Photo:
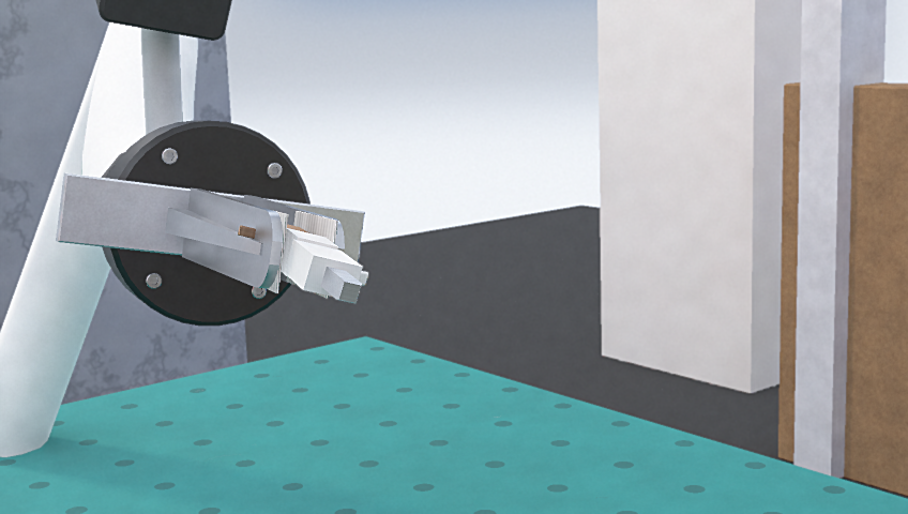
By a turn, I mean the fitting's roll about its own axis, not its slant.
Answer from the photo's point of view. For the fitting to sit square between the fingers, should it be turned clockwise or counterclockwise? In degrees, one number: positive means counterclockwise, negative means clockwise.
7
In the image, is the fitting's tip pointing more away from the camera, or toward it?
Toward
